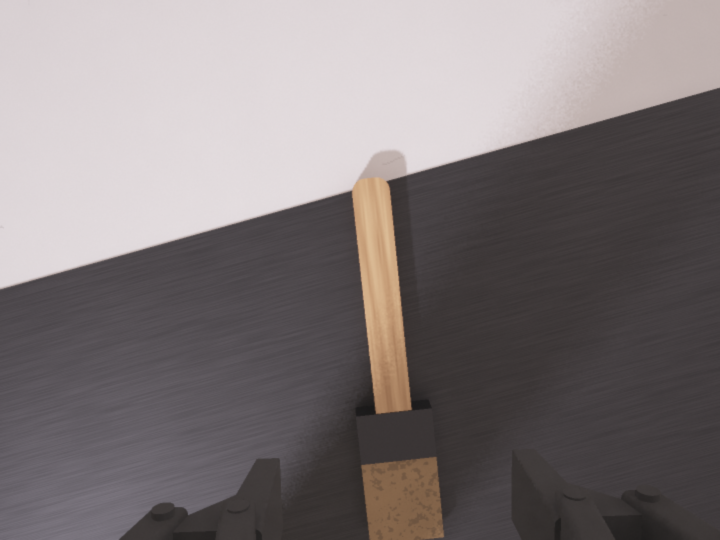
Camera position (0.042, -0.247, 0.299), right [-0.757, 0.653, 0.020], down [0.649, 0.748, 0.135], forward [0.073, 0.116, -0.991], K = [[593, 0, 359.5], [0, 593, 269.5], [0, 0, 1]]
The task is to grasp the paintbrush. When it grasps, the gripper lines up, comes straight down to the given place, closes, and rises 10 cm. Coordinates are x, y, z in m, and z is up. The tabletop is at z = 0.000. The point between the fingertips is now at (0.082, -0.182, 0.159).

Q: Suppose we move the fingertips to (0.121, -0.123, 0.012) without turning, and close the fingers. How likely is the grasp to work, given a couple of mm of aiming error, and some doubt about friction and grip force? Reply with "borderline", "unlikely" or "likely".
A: borderline
